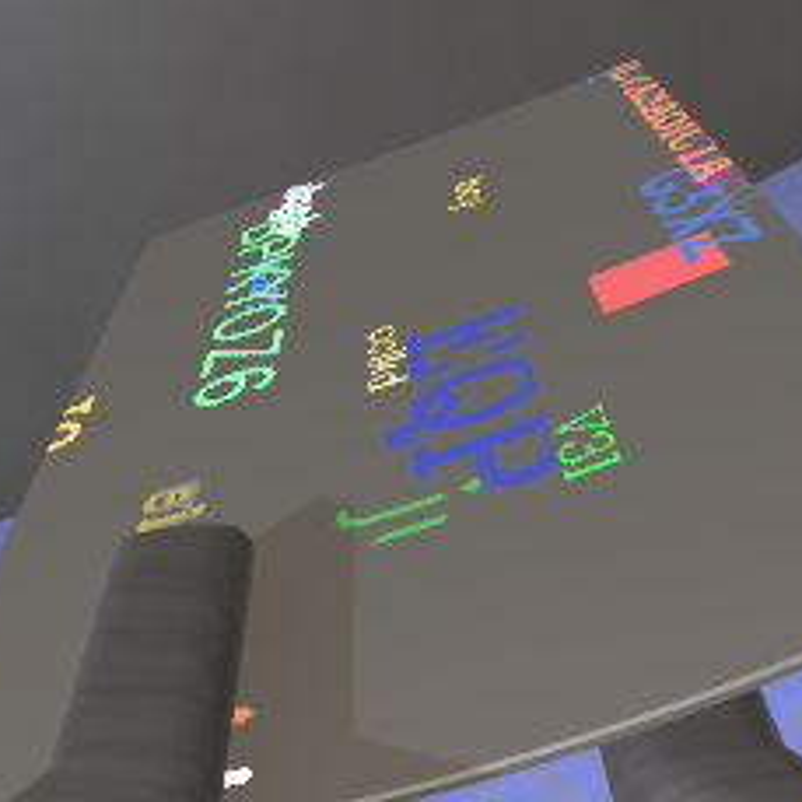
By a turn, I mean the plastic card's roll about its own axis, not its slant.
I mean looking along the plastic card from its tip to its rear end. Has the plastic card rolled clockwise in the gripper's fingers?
yes
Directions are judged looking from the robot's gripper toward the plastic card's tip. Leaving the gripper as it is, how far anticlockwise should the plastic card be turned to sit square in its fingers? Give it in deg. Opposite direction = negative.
-20
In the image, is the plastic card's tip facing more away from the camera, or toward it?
away
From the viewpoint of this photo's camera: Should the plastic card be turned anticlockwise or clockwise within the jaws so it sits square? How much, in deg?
20° clockwise
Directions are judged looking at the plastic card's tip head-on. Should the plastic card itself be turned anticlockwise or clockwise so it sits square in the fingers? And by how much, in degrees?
20° anticlockwise
